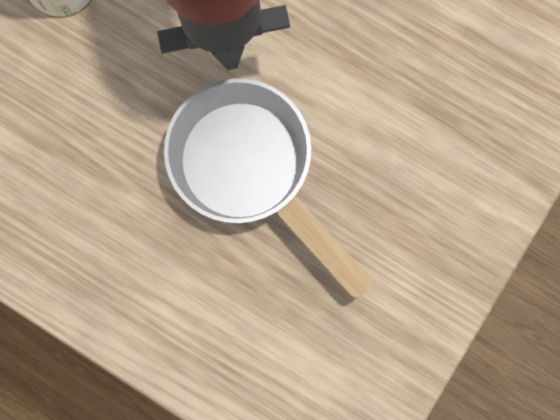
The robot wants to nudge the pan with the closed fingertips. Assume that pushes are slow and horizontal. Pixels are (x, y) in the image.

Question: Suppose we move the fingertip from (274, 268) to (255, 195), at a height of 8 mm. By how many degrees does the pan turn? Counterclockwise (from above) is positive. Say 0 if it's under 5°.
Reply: 0
